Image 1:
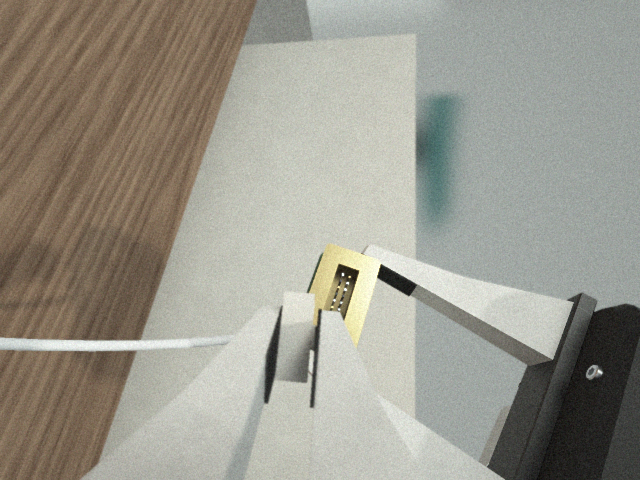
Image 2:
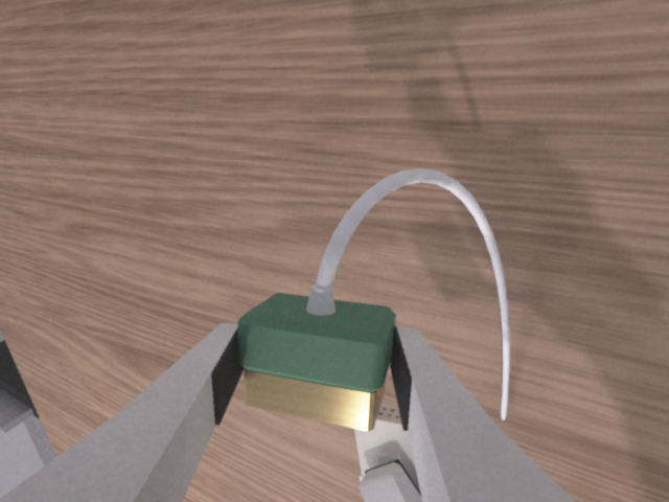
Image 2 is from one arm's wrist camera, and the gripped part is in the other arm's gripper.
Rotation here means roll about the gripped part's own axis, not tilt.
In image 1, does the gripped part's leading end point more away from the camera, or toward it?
Away
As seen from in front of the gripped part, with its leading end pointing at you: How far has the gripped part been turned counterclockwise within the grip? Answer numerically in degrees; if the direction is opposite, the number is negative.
0
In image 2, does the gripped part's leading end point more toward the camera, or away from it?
Toward
